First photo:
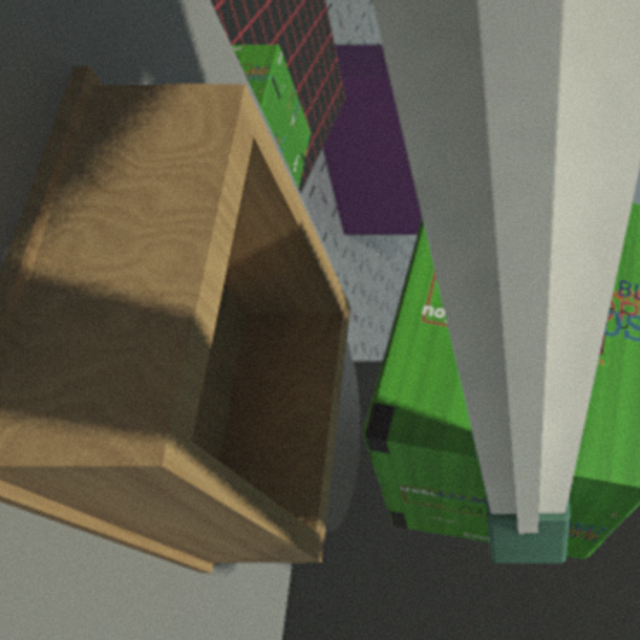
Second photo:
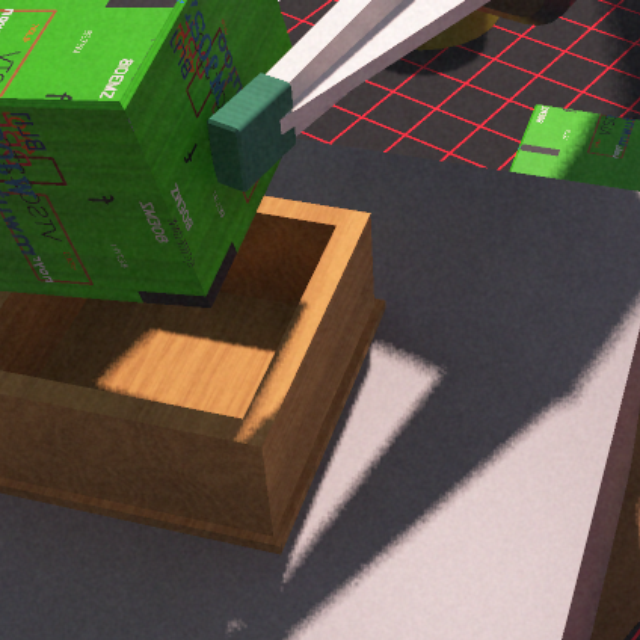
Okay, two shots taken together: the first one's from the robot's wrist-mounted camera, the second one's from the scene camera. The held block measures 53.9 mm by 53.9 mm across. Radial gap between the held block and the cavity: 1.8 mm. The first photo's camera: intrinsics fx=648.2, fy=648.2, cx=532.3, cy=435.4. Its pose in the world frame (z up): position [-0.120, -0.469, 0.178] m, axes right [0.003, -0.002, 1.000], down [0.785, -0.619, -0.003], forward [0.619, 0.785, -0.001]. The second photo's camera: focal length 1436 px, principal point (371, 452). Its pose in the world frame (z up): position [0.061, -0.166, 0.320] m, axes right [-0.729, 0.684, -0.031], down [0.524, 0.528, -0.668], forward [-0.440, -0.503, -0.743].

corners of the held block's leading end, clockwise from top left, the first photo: (434, 169), (439, 323), (391, 520), (362, 432)
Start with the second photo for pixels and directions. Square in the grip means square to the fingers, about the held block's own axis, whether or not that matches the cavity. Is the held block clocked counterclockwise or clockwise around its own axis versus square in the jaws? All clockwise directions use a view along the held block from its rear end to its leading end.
counterclockwise
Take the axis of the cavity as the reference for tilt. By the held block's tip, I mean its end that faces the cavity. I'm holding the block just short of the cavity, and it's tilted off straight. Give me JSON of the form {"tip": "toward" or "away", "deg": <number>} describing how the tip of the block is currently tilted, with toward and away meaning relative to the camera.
{"tip": "away", "deg": 2}
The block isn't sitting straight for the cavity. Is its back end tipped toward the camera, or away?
Toward
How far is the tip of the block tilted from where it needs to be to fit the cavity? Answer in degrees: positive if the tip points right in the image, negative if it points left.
+11°
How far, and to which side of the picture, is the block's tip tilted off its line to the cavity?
11° to the right
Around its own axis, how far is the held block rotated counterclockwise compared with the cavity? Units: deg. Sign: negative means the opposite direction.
-1
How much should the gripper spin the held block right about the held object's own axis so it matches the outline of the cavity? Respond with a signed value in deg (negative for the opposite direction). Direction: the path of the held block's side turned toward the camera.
1
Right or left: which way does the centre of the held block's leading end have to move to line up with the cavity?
right
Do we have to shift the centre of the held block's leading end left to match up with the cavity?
no
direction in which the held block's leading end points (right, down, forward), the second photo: [0.21, 0.60, 0.77]
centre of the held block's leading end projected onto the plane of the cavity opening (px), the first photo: (289, 364)
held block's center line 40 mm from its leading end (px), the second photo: (52, 17)
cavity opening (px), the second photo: (157, 291)
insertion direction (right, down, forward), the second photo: [0.03, 0.67, 0.74]
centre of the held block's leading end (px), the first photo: (410, 363)
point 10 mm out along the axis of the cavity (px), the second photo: (150, 252)
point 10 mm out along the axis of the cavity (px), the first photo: (338, 358)
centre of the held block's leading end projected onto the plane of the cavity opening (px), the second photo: (152, 292)
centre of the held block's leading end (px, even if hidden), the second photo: (133, 195)
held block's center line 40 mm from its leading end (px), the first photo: (604, 400)
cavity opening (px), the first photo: (288, 358)
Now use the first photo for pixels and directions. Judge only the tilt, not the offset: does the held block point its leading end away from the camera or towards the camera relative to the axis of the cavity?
towards
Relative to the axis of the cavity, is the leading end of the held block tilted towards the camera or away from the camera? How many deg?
towards, 2 degrees
